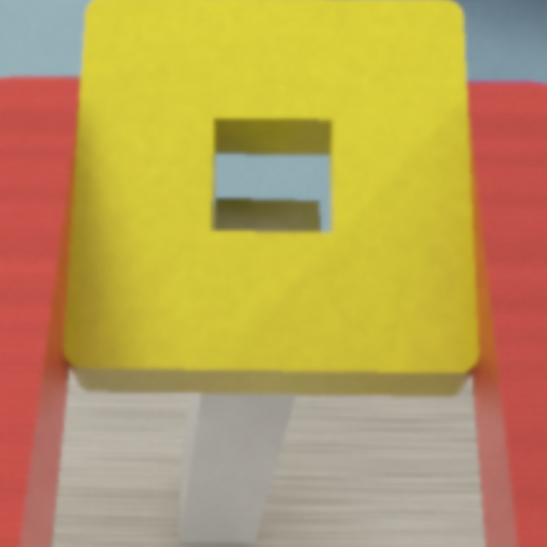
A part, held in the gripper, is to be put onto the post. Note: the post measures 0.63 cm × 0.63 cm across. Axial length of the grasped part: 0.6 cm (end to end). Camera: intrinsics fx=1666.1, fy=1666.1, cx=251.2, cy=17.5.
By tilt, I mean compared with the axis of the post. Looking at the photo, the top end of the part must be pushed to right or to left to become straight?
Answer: right

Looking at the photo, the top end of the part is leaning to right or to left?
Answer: left

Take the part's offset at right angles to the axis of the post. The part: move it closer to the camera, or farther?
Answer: Closer

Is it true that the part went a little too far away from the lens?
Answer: Yes

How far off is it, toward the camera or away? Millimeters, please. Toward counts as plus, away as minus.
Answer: -1.3 mm

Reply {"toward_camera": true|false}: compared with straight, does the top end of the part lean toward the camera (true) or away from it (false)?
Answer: {"toward_camera": true}

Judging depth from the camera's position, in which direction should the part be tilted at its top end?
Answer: Away from the camera's position

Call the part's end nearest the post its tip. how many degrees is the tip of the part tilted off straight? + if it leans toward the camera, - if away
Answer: -8°
